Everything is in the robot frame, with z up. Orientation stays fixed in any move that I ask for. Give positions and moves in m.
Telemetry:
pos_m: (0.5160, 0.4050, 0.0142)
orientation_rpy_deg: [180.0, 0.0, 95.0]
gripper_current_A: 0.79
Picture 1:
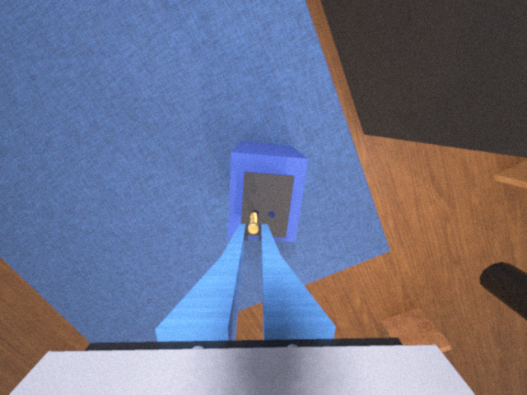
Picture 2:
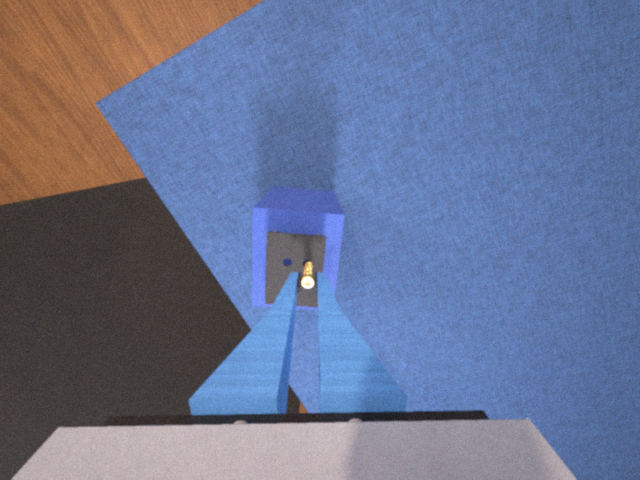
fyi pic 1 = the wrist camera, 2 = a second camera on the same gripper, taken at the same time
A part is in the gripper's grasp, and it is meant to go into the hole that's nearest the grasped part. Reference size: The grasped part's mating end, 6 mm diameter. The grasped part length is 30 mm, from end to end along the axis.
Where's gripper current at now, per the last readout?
0.79 A
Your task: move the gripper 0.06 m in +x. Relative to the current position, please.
(0.0600, 0.0000, 0.0000)
